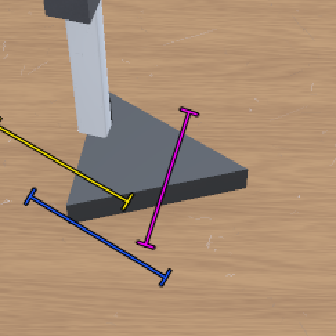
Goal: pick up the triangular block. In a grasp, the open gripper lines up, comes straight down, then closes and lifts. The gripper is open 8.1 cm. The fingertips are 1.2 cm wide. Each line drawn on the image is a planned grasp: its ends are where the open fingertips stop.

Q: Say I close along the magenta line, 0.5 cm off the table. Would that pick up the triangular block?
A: Yes.
